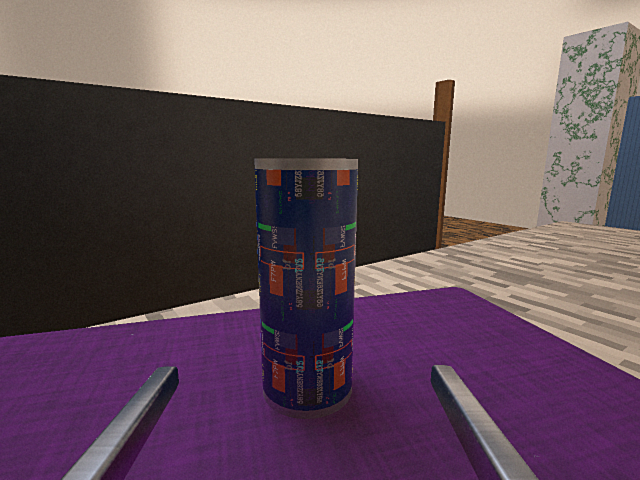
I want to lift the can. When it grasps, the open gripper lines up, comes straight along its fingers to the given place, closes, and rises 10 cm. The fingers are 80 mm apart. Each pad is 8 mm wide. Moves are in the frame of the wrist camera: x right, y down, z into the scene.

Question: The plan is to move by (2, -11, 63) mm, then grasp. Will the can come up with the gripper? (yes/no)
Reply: no
